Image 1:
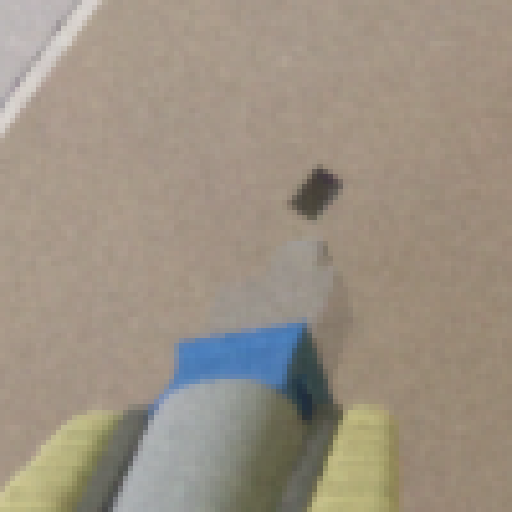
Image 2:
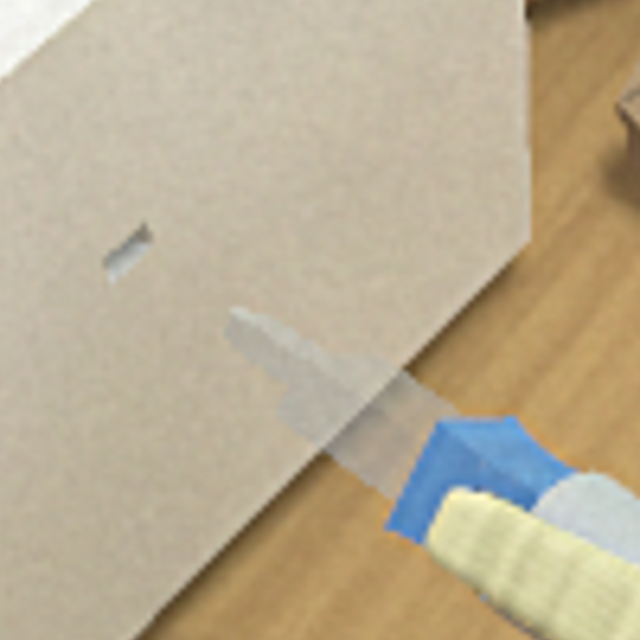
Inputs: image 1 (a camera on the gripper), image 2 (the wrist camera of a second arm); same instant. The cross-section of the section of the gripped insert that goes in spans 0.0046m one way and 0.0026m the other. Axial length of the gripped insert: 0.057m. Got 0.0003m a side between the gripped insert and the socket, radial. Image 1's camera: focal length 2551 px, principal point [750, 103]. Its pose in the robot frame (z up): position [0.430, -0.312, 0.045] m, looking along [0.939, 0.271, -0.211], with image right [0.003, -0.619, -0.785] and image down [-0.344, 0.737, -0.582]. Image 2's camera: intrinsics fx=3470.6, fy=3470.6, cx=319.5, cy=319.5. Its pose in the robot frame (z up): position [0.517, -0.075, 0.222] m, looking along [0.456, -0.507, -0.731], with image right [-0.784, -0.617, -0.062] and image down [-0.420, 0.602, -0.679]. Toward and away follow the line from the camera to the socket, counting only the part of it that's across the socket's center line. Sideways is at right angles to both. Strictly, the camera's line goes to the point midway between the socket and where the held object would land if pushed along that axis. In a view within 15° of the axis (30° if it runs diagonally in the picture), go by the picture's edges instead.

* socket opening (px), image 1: [316, 194]
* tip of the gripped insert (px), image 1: [307, 246]
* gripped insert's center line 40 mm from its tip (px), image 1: [214, 493]
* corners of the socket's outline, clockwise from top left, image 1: [318, 165], [346, 184], [314, 223], [287, 204]
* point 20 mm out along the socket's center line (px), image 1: [280, 278]
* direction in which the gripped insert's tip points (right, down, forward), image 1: [0.03, -0.44, 0.90]
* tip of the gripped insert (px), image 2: [236, 320]
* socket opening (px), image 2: [128, 253]
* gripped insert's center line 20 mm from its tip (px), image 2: [421, 451]
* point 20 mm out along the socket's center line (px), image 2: [322, 357]
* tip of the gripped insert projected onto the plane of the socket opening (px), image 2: [130, 262]
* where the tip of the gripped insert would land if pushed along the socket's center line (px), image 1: [326, 200]
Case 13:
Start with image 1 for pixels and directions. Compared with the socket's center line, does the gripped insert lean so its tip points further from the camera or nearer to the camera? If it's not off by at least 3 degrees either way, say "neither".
nearer
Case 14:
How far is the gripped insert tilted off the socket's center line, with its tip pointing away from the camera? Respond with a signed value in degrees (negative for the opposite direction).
-6.0
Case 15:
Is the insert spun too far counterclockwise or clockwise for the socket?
Clockwise
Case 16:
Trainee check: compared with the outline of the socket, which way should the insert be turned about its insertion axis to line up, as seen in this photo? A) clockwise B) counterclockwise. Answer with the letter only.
B
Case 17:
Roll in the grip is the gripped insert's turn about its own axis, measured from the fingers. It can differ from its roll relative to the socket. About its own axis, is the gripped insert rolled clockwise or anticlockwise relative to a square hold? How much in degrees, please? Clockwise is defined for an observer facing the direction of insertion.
Hard to tell from this view: somewhere between 10.0 degrees clockwise and 17.0 degrees anticlockwise. I'd look again from closer, or from another side.
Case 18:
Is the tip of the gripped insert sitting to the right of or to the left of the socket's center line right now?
right
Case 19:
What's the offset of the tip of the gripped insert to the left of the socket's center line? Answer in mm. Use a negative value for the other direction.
-1.1
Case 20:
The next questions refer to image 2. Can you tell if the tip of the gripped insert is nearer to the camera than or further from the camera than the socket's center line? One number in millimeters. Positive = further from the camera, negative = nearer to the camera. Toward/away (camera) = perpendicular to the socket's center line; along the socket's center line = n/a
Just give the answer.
0.9
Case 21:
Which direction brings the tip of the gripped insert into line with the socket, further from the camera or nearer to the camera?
nearer
